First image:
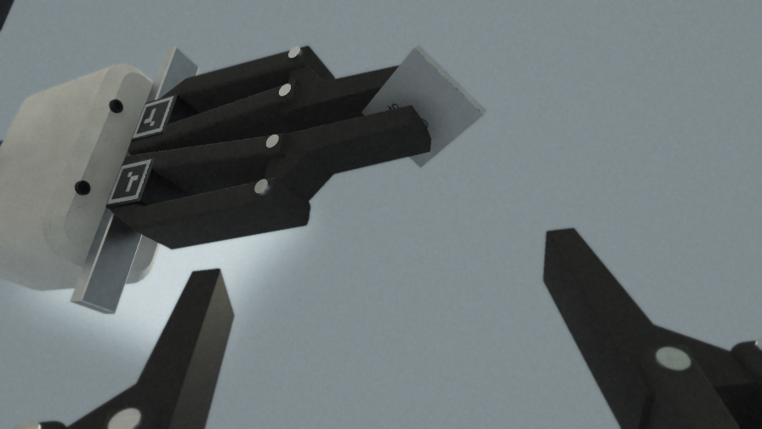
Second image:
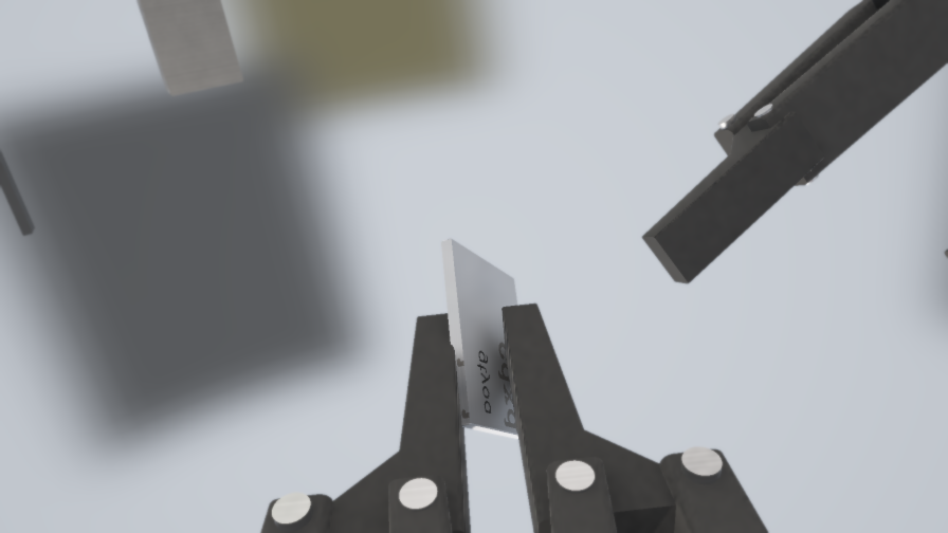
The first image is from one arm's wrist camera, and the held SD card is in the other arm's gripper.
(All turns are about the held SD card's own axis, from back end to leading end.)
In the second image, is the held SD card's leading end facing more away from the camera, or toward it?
Away
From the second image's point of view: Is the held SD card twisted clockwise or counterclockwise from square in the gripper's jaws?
Counterclockwise
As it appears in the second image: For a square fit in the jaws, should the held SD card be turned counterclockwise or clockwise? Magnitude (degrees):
28° clockwise
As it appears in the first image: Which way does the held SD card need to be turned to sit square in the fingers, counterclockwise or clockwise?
Counterclockwise
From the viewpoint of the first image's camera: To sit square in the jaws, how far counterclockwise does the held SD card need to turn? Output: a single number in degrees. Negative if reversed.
28
